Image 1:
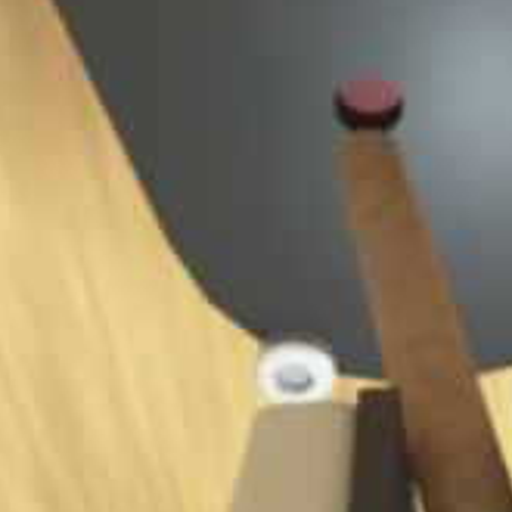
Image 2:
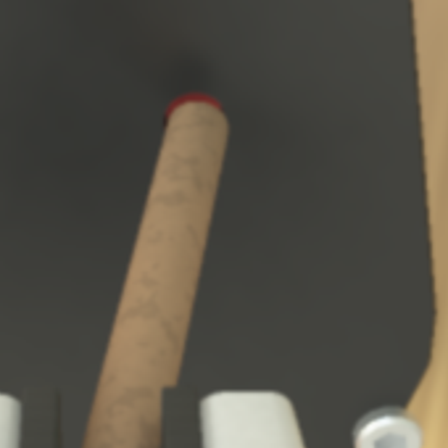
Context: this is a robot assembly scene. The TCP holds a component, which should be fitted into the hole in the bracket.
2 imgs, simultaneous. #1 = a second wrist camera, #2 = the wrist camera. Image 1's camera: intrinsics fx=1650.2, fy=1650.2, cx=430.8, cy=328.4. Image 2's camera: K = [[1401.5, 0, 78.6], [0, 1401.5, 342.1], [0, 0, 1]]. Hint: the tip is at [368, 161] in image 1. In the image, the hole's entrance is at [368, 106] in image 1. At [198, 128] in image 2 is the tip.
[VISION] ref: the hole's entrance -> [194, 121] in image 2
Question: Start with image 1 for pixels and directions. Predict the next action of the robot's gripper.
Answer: Tilt the component's back end 9° left and 7° to the far side, pivoting on its tip. Shift the component 1.7 mm to the near side. Then slide it straight in.
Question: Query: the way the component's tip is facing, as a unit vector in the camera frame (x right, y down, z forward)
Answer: [-0.15, -0.50, 0.85]
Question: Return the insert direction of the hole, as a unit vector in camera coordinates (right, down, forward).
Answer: [0.01, -0.59, 0.81]
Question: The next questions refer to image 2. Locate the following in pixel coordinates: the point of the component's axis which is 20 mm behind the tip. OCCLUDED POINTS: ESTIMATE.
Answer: [160, 287]
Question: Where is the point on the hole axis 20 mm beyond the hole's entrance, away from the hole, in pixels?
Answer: [209, 255]
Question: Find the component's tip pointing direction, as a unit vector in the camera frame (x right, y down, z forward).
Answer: [0.19, -0.64, 0.74]
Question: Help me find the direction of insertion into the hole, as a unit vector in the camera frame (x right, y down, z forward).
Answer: [0.01, -0.59, 0.81]
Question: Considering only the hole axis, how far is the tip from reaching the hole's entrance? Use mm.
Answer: 4.5 mm
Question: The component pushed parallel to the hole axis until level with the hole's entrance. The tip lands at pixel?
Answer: [195, 101]
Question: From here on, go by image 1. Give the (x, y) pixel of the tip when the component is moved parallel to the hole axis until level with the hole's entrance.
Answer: [371, 128]
